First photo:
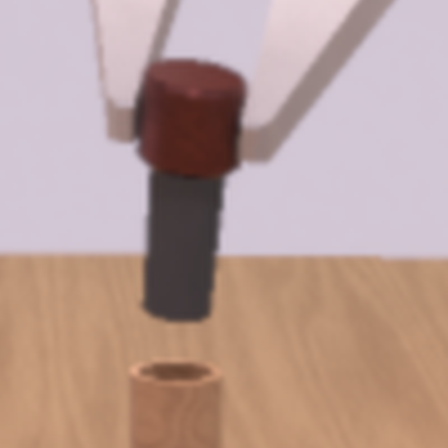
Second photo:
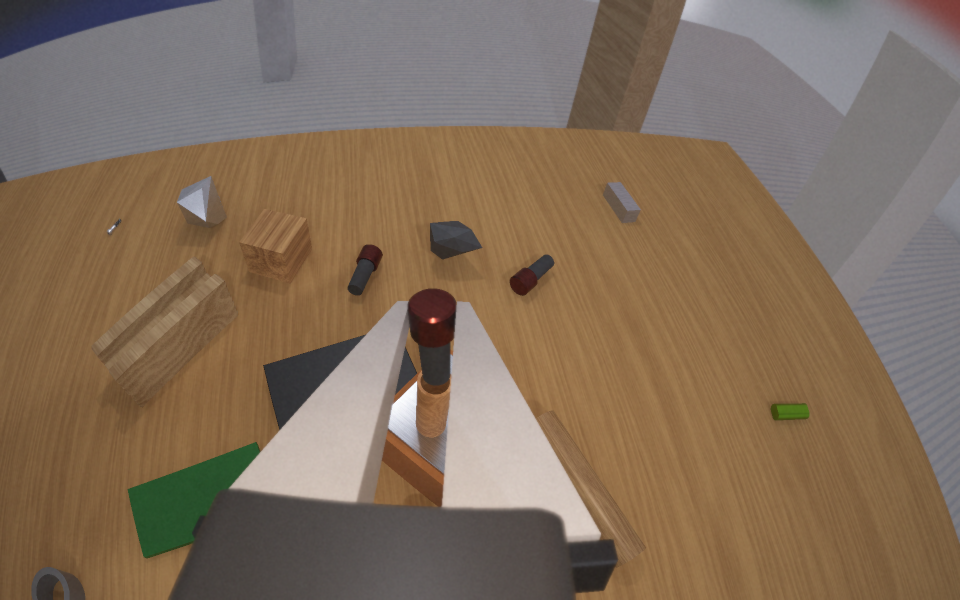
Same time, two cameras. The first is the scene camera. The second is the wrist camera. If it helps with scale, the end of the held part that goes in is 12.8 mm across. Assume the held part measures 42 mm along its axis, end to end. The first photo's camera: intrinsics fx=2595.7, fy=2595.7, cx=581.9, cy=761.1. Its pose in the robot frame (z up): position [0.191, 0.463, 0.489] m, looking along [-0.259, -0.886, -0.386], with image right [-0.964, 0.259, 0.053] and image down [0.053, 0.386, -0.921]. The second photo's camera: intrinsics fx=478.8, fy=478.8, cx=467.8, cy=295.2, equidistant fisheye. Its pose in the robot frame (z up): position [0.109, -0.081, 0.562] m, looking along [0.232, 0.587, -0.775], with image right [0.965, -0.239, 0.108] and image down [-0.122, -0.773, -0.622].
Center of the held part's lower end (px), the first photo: (176,309)
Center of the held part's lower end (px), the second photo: (436,374)

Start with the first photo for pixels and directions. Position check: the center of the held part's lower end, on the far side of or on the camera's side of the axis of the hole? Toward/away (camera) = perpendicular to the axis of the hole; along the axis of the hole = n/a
Far side

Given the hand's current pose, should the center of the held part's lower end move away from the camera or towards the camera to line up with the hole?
Towards
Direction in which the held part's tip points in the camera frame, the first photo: [-0.16, 0.85, 0.51]
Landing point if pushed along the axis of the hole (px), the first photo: (177,368)
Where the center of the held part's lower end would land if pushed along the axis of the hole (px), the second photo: (435,385)
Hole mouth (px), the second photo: (435,381)
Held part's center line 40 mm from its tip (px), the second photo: (432,306)

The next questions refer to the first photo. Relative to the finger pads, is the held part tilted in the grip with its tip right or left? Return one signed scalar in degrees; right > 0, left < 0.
0
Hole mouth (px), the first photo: (176,371)

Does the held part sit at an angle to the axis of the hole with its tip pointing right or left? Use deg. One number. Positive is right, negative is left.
-5

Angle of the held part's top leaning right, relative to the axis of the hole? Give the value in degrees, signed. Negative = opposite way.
5
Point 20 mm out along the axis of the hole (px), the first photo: (175,257)

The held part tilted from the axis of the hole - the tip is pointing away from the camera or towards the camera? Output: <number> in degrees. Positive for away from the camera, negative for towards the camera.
9

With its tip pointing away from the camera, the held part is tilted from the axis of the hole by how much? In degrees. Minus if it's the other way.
9

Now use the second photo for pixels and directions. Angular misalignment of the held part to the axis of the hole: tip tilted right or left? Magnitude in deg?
Right, 6°

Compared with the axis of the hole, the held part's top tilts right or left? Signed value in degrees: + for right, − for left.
-6

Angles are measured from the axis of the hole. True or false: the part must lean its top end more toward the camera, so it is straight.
True

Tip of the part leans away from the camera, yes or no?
No
